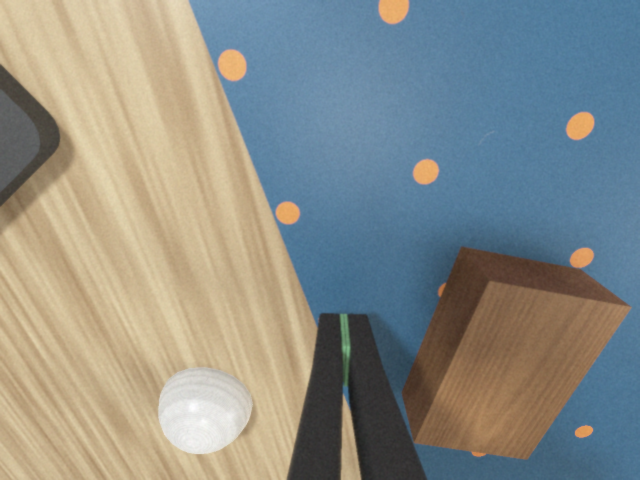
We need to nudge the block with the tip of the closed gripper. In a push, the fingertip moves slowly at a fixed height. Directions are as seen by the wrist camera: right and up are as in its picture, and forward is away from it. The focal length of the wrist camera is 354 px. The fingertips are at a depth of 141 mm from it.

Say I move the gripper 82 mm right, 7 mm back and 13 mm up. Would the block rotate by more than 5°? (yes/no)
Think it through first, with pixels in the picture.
The push goes from (342, 332) to (560, 303).
In the picture, it goes mostly right.
The center of mass is at (495, 357).
The push's line passes above the center of mass.
Pushing right, above the center of mass, turns it clockwise.
Answer: yes

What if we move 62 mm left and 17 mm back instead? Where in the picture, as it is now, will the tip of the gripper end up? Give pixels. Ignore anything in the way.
(167, 345)

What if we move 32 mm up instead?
(342, 252)

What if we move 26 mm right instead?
(407, 332)

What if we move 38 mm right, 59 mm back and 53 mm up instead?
(521, 170)

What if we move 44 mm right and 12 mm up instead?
(453, 303)
